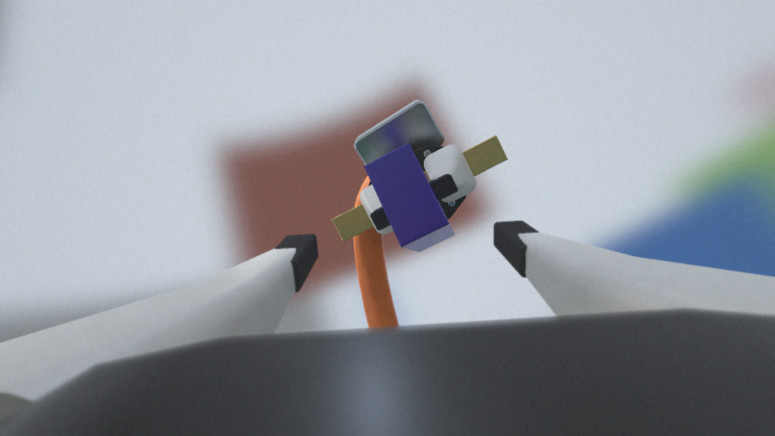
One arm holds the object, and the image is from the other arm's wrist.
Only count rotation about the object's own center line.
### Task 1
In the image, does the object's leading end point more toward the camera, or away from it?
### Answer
Toward
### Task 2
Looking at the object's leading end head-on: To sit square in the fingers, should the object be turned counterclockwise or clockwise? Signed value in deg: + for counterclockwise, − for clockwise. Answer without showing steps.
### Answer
0.0
